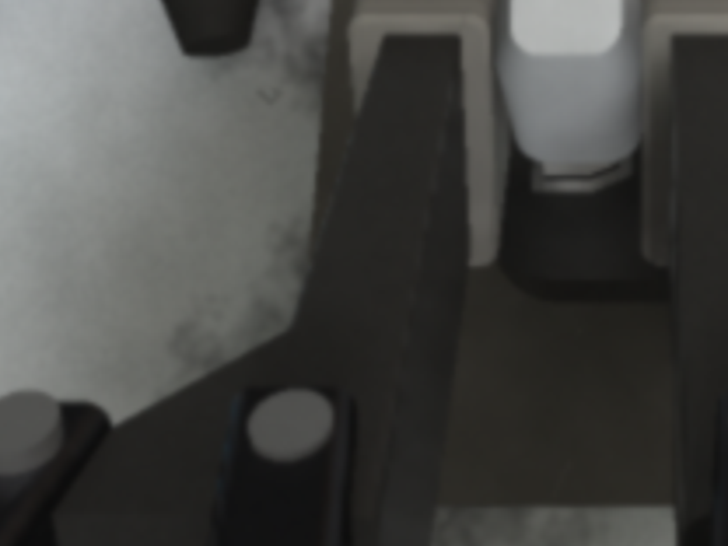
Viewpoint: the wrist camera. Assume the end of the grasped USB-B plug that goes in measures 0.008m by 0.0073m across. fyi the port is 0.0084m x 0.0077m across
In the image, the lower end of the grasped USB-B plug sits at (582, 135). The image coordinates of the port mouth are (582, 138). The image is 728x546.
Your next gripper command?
It's lined up and straight, so guide it straight in.
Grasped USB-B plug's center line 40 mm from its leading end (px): (567, 18)
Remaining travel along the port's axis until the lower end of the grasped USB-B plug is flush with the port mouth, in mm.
Hard to tell from nearly end-on: about 0 to 5 mm. A look from the side would help.
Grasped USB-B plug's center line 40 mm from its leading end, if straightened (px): (571, 18)
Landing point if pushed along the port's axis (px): (582, 137)
